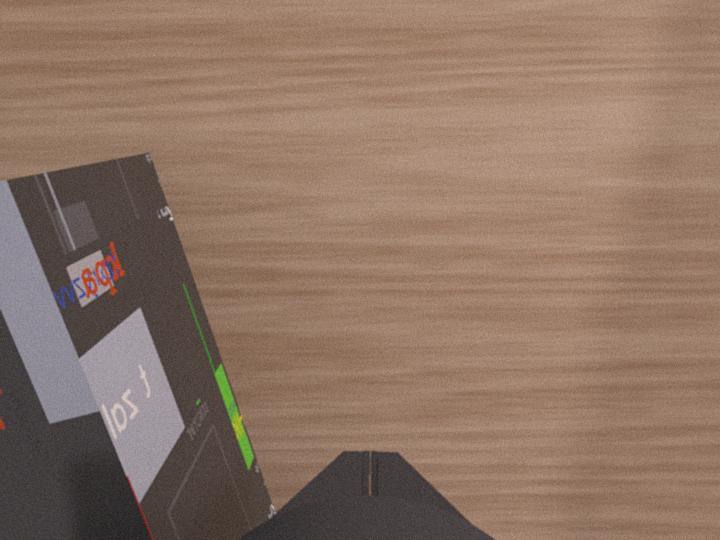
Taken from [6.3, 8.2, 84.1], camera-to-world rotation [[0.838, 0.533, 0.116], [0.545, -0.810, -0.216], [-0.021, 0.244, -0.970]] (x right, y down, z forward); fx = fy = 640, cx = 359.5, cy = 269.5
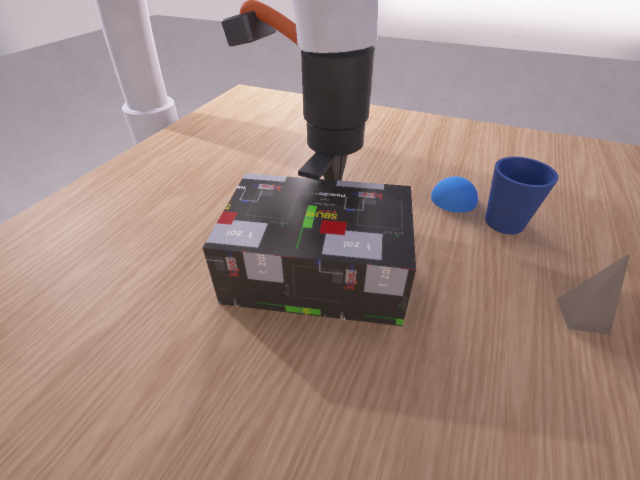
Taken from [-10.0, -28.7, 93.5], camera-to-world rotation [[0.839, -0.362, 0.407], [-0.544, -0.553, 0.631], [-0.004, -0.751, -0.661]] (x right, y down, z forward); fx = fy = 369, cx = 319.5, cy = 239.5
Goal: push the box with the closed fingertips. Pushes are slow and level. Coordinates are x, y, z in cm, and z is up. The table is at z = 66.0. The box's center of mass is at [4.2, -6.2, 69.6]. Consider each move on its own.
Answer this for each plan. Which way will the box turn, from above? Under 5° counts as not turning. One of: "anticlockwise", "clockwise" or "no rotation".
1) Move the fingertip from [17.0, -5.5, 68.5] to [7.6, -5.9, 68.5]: clockwise
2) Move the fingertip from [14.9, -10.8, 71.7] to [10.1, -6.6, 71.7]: anticlockwise
